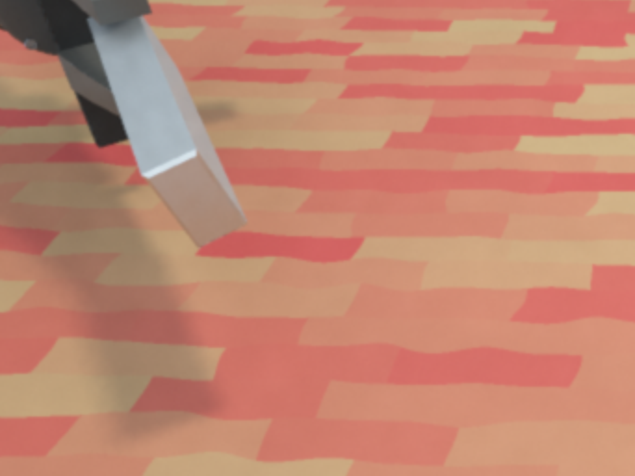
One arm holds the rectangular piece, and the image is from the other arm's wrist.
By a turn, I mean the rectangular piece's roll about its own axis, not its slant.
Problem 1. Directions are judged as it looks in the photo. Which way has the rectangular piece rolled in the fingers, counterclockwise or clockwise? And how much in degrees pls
counterclockwise, 15°

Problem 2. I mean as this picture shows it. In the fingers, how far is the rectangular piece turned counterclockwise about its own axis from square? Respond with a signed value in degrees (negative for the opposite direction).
15

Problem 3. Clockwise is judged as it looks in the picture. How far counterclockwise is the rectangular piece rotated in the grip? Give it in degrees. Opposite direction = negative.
15
